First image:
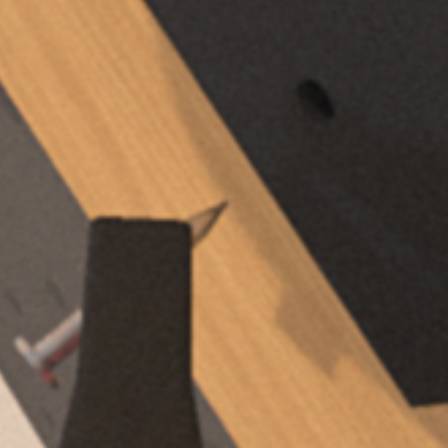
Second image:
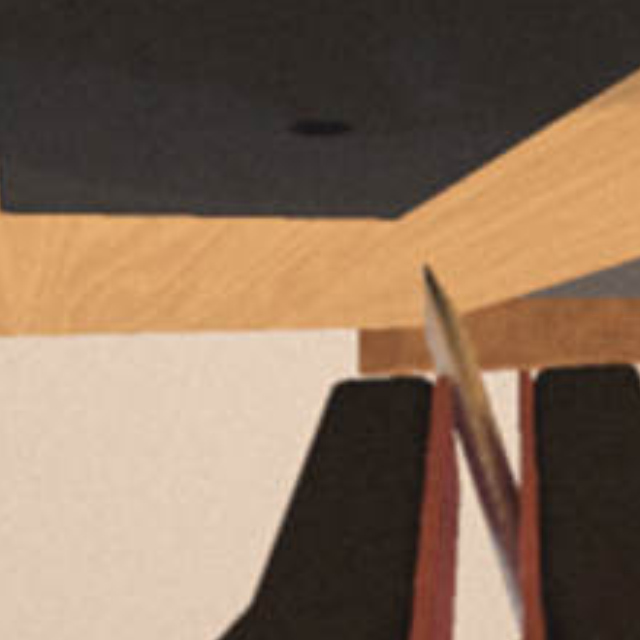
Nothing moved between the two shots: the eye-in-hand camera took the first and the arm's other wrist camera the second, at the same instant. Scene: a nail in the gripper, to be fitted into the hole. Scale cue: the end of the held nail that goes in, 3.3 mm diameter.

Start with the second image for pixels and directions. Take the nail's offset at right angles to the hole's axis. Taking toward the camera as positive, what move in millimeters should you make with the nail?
-2 mm
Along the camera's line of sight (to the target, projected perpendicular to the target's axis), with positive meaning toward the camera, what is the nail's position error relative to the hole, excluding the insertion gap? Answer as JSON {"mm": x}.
{"mm": 2}
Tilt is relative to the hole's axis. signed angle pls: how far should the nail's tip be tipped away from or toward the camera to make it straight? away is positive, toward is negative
-2°
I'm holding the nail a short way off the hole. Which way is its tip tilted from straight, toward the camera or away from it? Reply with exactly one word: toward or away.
away
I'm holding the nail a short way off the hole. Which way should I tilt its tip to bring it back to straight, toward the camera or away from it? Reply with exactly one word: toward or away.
toward
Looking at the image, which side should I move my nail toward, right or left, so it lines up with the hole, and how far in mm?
Left, 9 mm
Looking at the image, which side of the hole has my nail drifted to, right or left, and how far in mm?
Right, 9 mm
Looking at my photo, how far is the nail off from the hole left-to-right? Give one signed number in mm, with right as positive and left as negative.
+9 mm
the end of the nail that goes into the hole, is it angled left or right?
left
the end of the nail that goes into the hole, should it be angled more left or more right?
right
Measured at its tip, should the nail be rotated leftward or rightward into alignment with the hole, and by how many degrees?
Rightward, 17°
